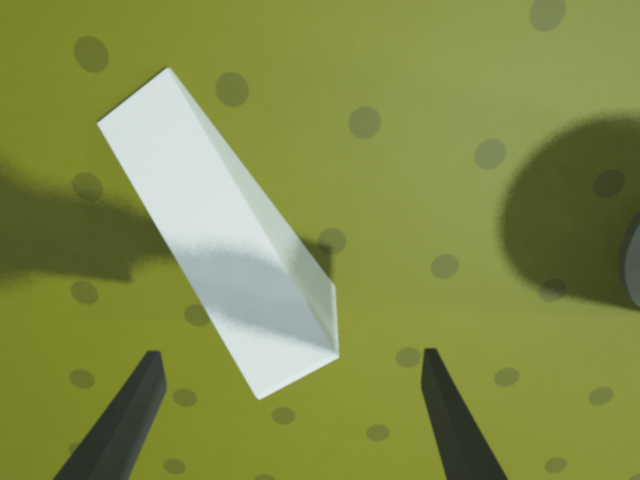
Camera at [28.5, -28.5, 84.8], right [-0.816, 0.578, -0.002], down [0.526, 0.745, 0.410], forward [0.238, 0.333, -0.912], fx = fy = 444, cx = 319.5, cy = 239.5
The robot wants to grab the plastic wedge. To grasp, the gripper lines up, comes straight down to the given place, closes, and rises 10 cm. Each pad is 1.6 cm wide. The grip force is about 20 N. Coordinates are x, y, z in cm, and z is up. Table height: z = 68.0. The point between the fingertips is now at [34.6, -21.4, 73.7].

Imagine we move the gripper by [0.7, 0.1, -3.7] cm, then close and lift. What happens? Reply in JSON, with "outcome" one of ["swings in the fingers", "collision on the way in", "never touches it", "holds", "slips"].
{"outcome": "holds"}

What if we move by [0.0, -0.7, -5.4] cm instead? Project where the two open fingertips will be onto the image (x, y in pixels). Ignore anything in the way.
[194, 271] and [387, 269]

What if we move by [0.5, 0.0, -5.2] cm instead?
[195, 291] and [386, 289]

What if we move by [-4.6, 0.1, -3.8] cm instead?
[290, 242] and [511, 239]
